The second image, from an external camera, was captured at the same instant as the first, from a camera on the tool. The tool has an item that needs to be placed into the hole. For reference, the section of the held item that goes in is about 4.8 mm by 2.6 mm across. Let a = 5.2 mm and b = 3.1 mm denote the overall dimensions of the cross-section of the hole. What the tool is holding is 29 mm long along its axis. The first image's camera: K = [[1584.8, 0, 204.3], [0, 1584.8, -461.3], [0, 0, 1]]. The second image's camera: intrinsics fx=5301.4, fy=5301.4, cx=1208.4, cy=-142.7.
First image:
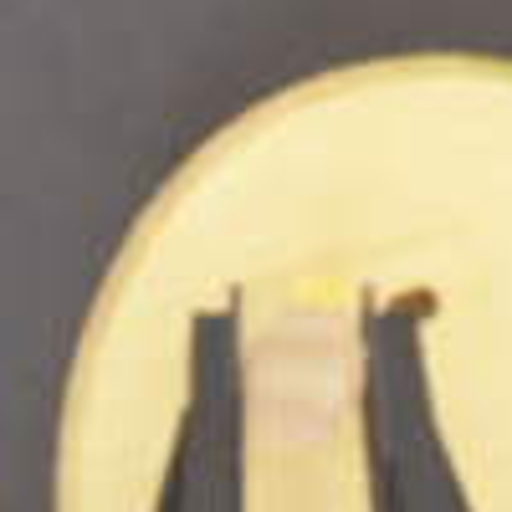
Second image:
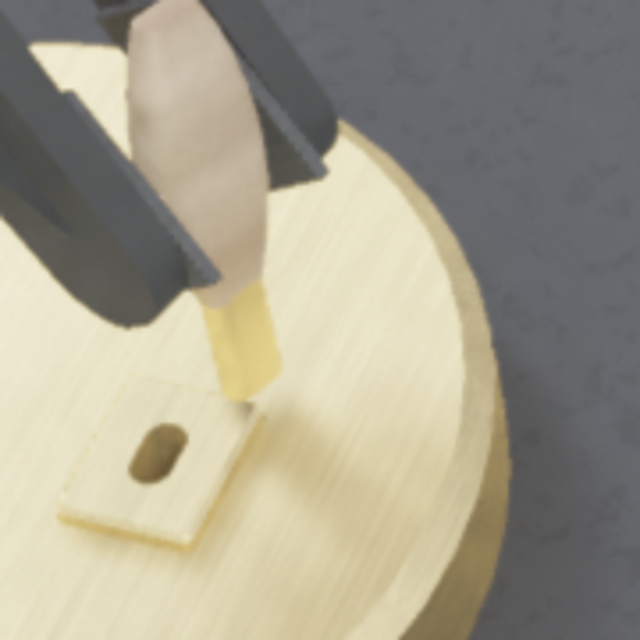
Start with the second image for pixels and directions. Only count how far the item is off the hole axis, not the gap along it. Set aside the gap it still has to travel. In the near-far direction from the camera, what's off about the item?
It's too far from the camera.

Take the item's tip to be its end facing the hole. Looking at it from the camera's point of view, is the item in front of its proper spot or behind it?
behind

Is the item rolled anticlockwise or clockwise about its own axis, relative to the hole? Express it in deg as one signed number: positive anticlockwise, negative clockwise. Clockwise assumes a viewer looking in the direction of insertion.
-18

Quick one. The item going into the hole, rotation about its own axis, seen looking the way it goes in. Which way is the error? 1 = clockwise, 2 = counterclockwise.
1

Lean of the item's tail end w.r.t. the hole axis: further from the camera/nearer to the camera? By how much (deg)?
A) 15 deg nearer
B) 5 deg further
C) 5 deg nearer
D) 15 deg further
D
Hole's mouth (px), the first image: (412, 307)
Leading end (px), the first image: (324, 288)
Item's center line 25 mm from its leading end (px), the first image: (296, 400)
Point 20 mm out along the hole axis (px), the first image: (444, 339)
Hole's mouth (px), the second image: (158, 453)
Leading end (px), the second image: (252, 381)
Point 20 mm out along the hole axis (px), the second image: (106, 257)
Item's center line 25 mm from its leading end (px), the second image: (177, 69)
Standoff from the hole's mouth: 1 mm
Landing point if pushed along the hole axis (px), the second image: (254, 386)
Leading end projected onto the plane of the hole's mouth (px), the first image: (324, 287)
